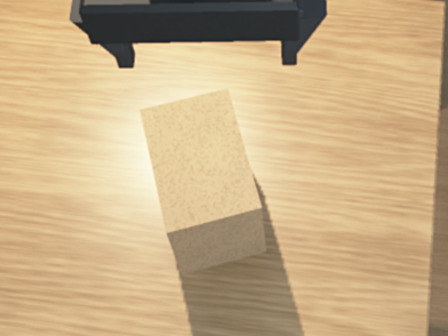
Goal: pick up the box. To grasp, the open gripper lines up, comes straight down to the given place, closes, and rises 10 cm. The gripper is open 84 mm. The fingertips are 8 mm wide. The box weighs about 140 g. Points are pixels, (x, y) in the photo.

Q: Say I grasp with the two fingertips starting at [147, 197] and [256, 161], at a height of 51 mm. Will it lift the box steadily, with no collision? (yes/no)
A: yes
